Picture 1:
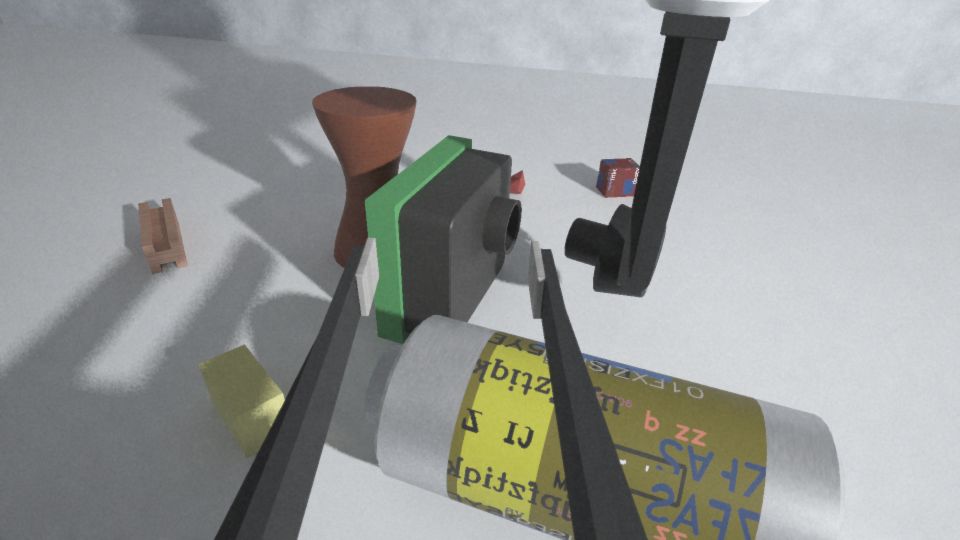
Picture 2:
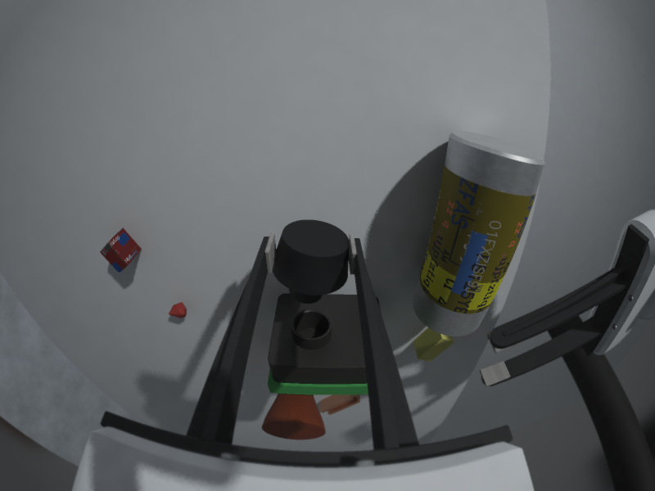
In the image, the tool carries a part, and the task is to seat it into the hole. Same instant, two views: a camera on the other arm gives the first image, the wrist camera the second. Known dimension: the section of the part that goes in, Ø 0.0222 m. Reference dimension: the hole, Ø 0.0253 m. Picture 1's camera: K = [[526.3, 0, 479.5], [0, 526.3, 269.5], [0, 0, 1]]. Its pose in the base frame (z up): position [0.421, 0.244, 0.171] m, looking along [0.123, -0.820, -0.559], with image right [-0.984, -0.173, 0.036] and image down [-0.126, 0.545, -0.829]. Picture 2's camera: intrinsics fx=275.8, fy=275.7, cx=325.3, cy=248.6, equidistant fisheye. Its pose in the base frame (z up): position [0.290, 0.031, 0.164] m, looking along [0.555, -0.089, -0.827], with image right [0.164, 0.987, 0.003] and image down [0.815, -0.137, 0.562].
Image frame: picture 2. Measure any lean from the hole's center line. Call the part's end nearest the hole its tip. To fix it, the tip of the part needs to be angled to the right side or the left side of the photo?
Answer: It needs to be angled to the right side.
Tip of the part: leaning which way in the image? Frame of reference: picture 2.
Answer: Left
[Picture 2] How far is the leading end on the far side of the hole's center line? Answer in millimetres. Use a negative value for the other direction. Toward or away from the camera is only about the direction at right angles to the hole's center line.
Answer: +0.3
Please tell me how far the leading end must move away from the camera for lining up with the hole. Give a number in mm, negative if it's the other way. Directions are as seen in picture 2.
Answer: -0.3
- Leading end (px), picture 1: (572, 237)
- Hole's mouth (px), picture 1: (513, 227)
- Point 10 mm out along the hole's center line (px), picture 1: (531, 231)
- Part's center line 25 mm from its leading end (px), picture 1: (618, 250)
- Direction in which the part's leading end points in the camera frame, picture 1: [-0.87, -0.30, 0.39]
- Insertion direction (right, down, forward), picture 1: [-0.93, -0.23, 0.28]
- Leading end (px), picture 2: (305, 292)
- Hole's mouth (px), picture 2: (311, 323)
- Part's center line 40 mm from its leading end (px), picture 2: (315, 241)
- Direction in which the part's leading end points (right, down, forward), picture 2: [-0.17, 0.81, 0.56]
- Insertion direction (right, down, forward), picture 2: [-0.02, 0.83, 0.56]
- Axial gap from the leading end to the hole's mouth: 31.5 mm
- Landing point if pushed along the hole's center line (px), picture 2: (306, 323)
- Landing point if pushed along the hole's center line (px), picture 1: (515, 225)
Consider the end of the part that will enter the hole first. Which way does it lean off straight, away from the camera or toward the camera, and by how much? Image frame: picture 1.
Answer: Away from the camera, 7.6°
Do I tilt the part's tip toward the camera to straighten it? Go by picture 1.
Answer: Yes.
